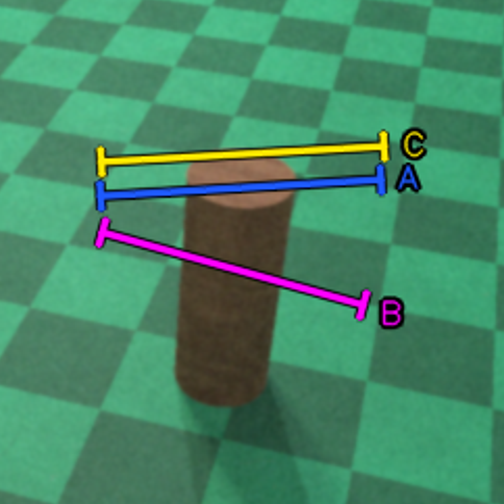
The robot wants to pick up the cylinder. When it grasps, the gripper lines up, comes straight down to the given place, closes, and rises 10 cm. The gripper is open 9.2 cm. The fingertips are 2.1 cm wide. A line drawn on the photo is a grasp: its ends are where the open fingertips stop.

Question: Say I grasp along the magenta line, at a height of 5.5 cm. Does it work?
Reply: Yes
